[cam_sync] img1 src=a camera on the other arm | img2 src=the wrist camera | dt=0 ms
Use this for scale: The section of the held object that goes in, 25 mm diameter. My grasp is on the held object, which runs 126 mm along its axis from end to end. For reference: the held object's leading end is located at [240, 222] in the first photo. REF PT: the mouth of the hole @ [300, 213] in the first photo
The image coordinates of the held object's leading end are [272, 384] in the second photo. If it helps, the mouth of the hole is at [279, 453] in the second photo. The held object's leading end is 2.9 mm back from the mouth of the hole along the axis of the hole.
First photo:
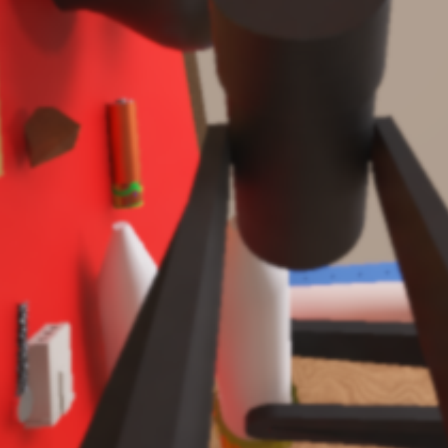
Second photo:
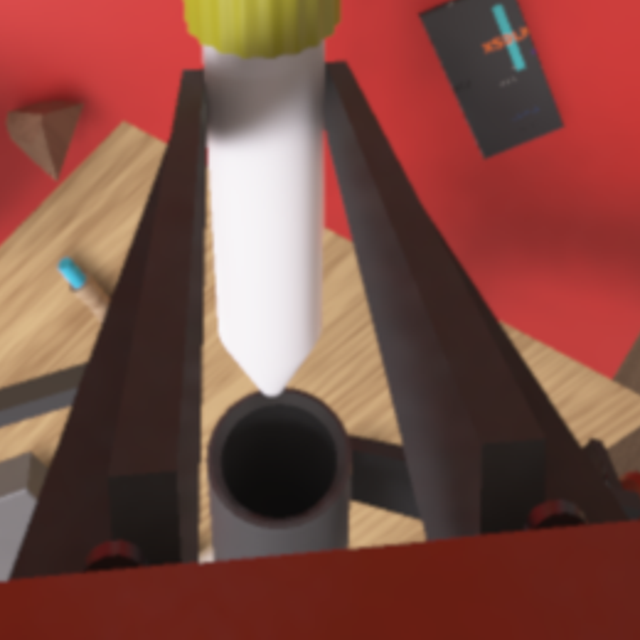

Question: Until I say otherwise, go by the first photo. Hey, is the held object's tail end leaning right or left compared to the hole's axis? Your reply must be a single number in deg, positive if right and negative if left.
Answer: 0
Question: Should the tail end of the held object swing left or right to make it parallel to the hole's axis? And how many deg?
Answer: 0°
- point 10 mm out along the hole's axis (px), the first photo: [300, 234]
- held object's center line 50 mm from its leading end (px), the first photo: [248, 316]
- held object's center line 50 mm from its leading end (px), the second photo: [268, 238]
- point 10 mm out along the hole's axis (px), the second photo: [278, 425]
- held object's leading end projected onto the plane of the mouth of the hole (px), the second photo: [272, 391]
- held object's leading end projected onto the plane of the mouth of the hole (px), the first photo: [240, 215]
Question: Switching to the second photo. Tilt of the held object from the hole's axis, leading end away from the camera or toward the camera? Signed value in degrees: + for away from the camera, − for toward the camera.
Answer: 0
